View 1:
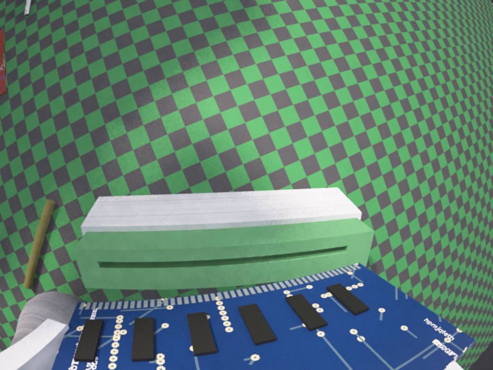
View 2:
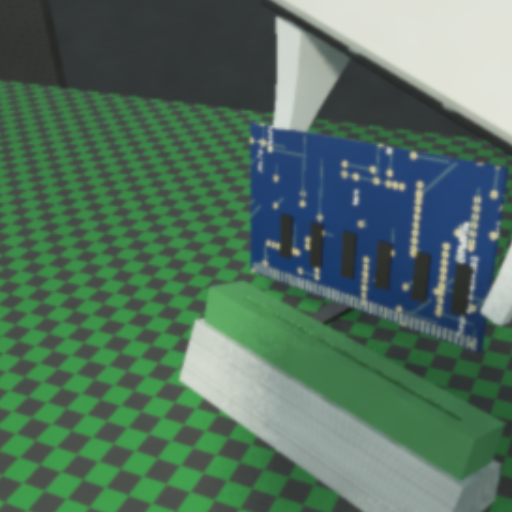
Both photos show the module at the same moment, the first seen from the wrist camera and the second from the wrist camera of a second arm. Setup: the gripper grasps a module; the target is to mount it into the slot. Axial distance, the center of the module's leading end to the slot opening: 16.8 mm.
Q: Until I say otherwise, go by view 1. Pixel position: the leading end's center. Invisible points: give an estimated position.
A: (232, 292)

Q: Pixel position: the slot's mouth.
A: (227, 262)

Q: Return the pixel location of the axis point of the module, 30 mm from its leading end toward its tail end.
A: (266, 362)

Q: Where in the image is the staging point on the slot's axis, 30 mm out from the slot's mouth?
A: (240, 322)

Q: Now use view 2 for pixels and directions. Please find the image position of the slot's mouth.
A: (340, 351)

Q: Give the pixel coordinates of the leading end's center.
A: (351, 306)

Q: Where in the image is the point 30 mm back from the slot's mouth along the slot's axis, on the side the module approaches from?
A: (359, 268)

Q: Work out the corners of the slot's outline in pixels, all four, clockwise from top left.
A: (244, 298), (249, 297), (459, 415), (454, 417)

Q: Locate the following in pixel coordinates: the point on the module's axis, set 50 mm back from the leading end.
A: (362, 152)

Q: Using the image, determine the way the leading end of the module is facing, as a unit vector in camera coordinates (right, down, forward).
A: [-0.02, 0.91, 0.42]

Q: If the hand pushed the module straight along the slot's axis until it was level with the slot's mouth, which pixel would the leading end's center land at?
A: (341, 351)

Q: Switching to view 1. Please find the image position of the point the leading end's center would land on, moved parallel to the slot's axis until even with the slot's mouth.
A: (226, 262)

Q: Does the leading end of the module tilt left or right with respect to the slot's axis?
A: left

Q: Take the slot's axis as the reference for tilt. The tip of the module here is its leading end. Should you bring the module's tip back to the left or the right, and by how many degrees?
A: The right, 8°

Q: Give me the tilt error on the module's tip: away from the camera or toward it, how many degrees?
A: Away from the camera, 5°

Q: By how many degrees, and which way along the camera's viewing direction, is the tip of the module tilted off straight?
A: 5° away from the camera

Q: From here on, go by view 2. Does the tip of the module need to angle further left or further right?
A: Further left

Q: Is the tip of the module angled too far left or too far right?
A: Too far right
